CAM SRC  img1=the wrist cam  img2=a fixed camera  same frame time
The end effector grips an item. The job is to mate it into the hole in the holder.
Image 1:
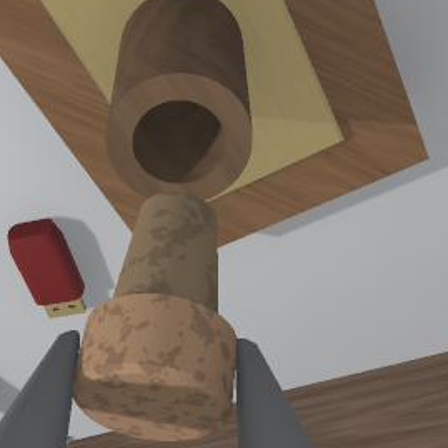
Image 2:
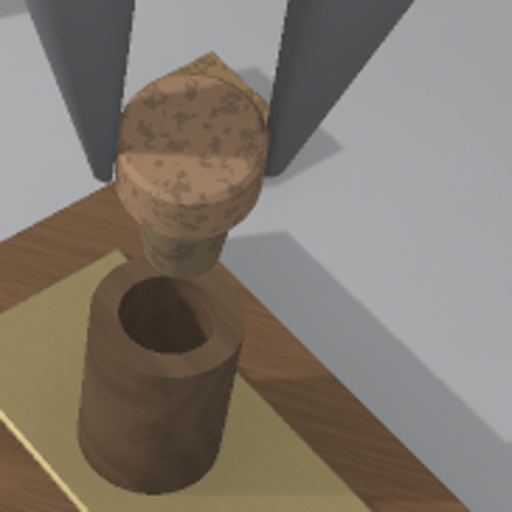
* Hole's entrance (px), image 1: [178, 143]
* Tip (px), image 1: [178, 219]
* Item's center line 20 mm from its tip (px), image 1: [164, 314]
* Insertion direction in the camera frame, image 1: [0.05, -0.74, 0.67]
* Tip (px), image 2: [182, 243]
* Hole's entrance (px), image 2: [167, 314]
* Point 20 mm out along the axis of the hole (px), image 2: [178, 244]
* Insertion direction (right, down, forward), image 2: [-0.02, 0.62, 0.79]
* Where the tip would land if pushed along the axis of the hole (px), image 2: [170, 320]
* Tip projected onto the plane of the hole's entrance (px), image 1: [179, 150]

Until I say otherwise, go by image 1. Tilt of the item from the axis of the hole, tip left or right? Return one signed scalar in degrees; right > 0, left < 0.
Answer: +5

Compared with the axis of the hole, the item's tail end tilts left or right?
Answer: Left

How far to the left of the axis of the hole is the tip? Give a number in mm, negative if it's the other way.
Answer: -0.2

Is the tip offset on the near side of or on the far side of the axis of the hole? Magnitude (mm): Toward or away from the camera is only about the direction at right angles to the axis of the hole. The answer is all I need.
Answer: 1.5 mm to the far side

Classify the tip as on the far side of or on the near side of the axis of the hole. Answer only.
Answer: Far side

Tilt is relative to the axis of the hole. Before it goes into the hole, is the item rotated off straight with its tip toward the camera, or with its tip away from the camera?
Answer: It's rotated with its tip toward the camera.

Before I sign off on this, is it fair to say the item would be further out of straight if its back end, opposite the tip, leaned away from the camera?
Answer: Yes

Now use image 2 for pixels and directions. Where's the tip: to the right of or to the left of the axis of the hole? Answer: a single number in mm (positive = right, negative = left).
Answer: +0.6

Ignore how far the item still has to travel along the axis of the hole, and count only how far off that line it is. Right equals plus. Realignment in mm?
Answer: -0.6 mm
